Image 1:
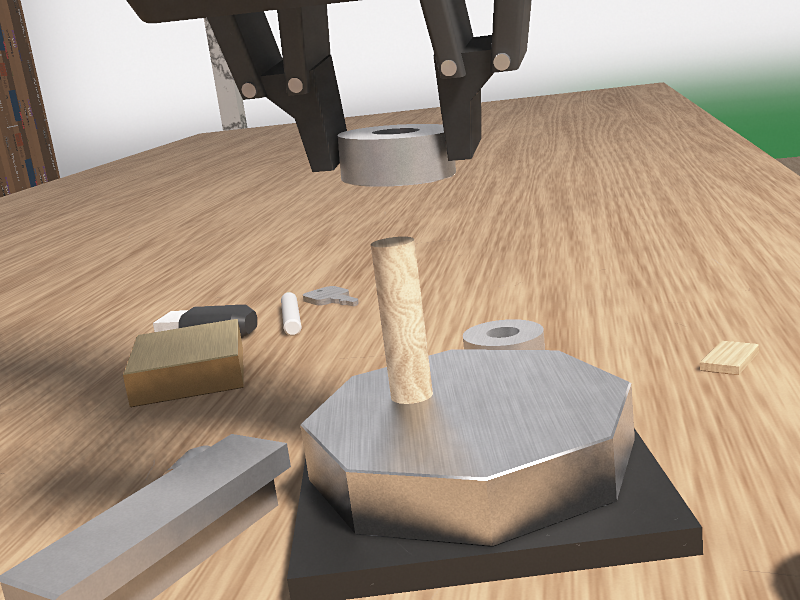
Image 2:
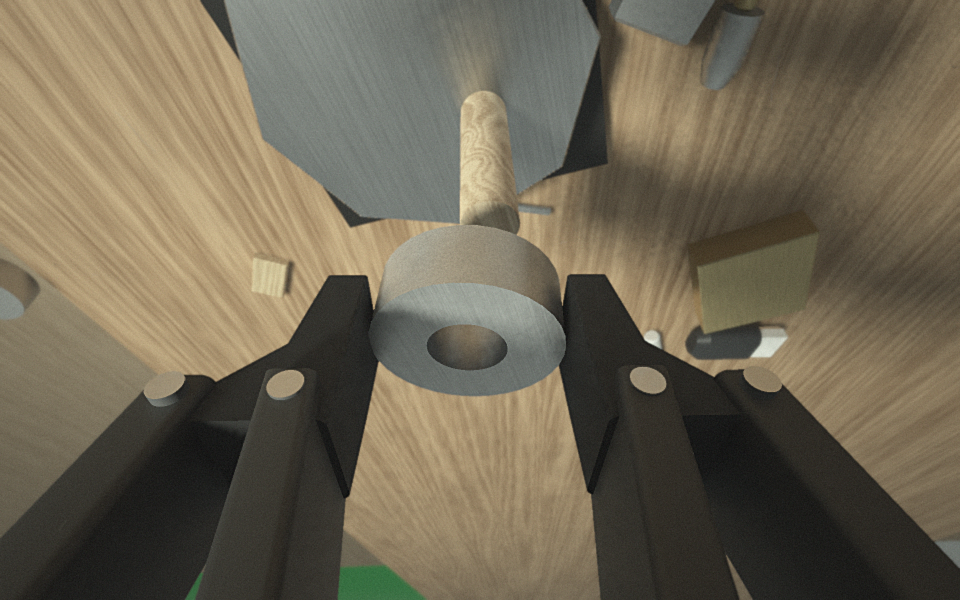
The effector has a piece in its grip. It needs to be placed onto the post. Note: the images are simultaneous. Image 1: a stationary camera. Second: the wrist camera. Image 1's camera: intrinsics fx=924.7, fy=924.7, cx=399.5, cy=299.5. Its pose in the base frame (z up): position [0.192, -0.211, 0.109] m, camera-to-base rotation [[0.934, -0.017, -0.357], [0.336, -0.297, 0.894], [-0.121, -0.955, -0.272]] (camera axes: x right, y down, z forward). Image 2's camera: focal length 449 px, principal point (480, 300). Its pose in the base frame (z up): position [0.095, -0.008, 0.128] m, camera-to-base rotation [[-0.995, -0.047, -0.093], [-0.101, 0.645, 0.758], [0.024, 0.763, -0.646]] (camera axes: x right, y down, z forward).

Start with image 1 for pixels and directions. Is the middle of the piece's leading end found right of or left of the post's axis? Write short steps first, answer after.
Leading end at (398, 176), post at (392, 241)
Gap along the axis ≈ 21.1 mm
Pushed straight on, it lands at (406, 241)
Its miss has a component of 14.1 px right
Scale that way ≈ 3.1 px/mm
Offset = 14.1 / 3.1 = 4.5 mm
So: right
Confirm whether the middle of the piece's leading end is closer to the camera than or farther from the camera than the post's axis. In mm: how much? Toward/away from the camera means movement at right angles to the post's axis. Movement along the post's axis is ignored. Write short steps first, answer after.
Image 1: leading end at (398, 176), post at (392, 241)
Image 2: leading end at (470, 292), post at (490, 225)
Let g be the gap along the axis, d the offset away from image 1's camera, and s the offset to the right in image 1
s ≈ 4.6 mm
In image 1 it looks 20.3 mm out along the axis: 0.98 g + 0.21 d = 20.3
In image 2 it looks 13.3 mm out along the axis: 0.65 g + 0.74 d + 0.16 s = 13.3
Solving: g = 21.0 mm, d = -1.5 mm
So: closer, 1.5 mm
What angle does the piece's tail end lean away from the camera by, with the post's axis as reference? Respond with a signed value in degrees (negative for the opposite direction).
-1
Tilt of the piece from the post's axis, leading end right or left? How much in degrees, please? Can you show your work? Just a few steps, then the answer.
Leading end at (398, 176)
10 mm back along its center line: (396, 144)
If it were straight, that would be at (394, 144)
The difference has a component of 1.9 px right
At about 3.2 px/mm, that's 1.9 / 3.2 = 0.6 mm
Its tail end leans asin(0.6 / 10) = 3° that way, so its leading end points left
So: left, 3 degrees
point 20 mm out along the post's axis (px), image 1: (384, 180)
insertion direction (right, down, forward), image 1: [0.12, 0.95, 0.27]
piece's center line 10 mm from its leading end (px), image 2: (468, 331)
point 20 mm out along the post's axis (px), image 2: (493, 288)
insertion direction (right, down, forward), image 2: [-0.02, -0.76, 0.65]
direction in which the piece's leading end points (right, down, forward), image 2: [0.04, -0.76, 0.65]
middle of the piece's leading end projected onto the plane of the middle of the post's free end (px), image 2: (469, 225)
